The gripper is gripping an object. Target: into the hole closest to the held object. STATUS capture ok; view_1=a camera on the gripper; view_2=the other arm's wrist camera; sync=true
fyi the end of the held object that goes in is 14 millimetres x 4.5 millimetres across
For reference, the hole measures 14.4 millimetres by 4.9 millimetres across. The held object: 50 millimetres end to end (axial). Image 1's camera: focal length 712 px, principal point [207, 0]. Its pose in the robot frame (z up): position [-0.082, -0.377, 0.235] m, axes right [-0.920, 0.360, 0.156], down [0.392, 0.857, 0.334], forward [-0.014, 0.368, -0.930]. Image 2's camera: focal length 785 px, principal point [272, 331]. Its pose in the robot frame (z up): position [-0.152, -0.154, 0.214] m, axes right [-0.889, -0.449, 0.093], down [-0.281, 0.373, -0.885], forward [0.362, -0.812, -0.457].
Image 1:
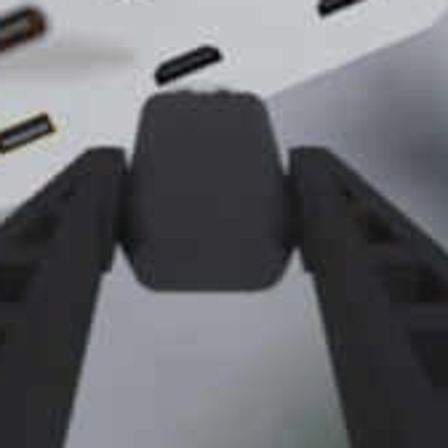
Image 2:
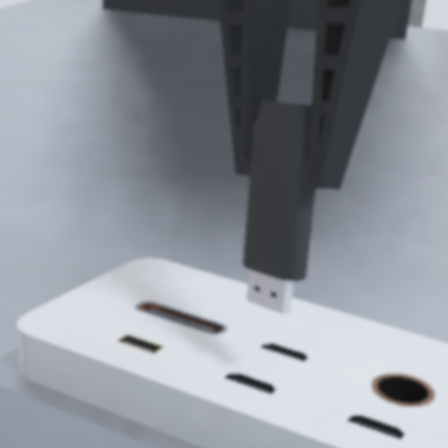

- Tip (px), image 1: [203, 93]
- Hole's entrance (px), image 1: [186, 64]
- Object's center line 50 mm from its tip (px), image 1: [209, 264]
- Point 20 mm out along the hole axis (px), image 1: [201, 112]
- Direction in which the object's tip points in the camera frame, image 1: [-0.02, -0.22, 0.98]
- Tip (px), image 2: [270, 307]
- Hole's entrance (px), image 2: [251, 382]
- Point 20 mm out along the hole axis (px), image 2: [257, 314]
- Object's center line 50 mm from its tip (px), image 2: [289, 104]
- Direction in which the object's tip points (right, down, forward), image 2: [-0.09, 0.95, 0.29]
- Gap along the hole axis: 21.2 mm
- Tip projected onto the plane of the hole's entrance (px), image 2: [263, 378]
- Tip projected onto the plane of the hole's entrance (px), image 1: [187, 45]
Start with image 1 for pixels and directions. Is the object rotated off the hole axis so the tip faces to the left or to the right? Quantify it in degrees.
Right, 6°
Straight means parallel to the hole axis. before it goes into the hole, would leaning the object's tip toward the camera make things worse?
no
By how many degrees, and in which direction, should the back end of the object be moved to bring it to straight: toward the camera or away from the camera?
9°, away from the camera
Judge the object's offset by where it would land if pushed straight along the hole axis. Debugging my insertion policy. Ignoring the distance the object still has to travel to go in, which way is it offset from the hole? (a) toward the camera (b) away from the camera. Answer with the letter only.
a
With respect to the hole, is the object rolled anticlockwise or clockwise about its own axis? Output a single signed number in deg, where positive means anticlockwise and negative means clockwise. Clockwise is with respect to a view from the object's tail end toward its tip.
-22
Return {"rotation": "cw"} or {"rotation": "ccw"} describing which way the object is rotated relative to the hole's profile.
{"rotation": "cw"}
